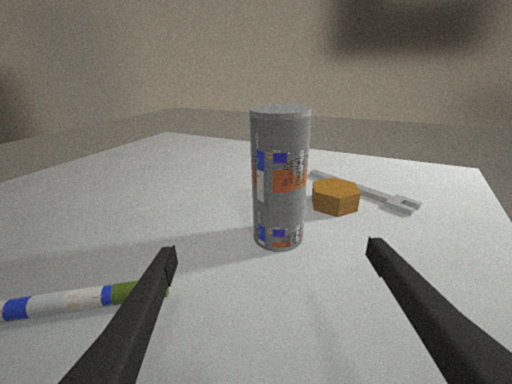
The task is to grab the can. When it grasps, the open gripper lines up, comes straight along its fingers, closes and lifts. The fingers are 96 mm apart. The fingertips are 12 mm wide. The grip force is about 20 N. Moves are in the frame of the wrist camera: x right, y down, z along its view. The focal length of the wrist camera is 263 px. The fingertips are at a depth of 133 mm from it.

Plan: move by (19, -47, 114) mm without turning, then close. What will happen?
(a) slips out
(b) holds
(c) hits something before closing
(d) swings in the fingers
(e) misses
b
